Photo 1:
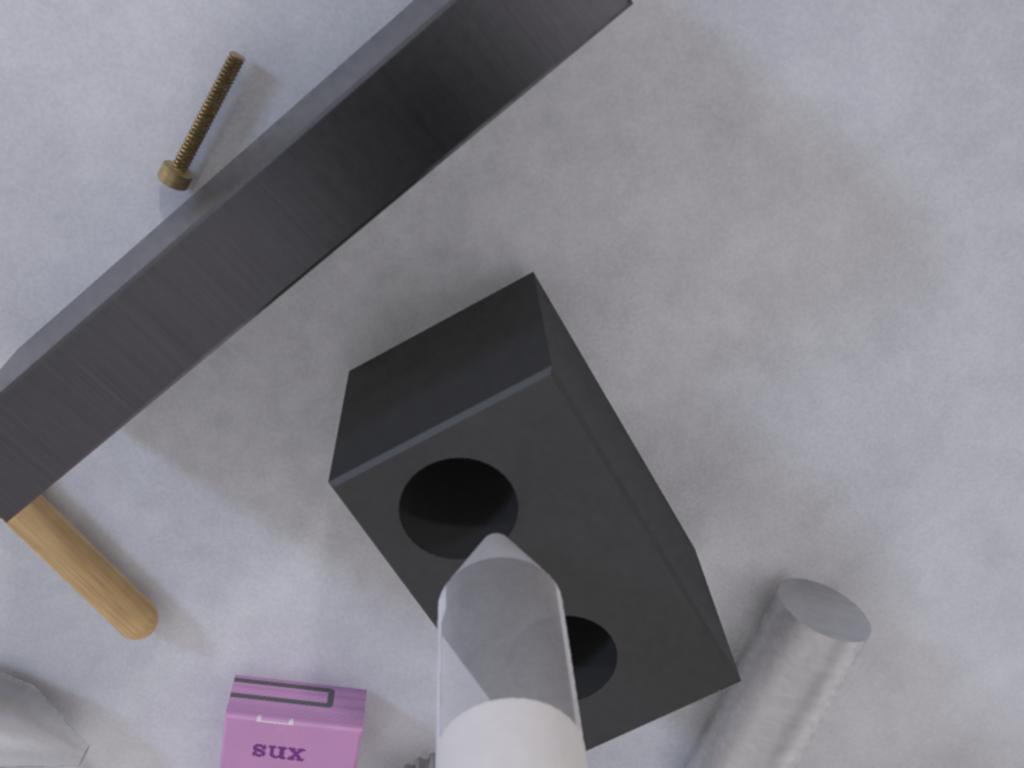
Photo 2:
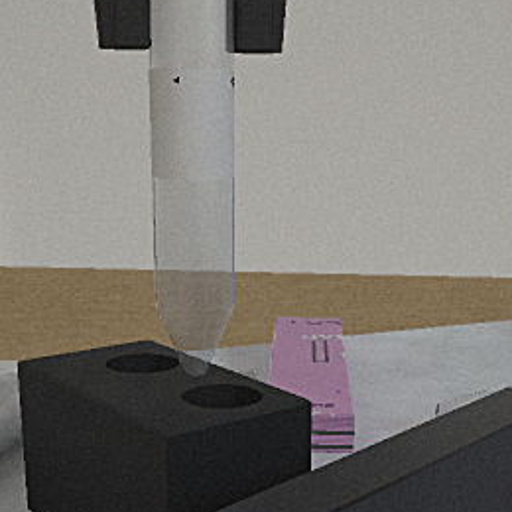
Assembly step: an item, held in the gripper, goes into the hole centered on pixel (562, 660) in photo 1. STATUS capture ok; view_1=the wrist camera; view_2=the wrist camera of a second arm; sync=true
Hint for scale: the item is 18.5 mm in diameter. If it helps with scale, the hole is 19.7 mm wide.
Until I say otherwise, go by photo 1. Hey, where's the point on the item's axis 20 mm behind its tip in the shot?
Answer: [501, 623]
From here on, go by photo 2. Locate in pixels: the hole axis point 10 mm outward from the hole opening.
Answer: [141, 326]
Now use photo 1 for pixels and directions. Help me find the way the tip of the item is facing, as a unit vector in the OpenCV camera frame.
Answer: [-0.05, -0.44, 0.90]
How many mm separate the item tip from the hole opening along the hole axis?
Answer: 4.8 mm
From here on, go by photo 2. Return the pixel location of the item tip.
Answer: [196, 373]
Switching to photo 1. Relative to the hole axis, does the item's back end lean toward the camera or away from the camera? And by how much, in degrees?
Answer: 0°
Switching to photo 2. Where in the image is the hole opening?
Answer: [142, 363]
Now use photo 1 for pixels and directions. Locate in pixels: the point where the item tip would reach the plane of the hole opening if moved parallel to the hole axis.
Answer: [494, 528]
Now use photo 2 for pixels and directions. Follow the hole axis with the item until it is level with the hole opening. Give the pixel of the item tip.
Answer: [196, 392]
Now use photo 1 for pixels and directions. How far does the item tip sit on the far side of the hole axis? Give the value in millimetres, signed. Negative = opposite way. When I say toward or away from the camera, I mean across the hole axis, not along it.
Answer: -29.0
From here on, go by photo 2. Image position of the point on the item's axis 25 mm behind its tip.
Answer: [194, 270]
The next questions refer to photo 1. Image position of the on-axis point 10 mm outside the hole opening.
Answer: [567, 699]
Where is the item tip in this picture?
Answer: [496, 545]
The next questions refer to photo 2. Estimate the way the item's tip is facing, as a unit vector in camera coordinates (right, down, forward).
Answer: [-0.02, 0.95, 0.31]
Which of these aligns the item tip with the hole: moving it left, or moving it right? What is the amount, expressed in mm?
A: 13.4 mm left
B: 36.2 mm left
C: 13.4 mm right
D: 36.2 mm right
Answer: A
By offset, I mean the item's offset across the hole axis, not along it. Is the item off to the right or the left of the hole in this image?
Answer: The right
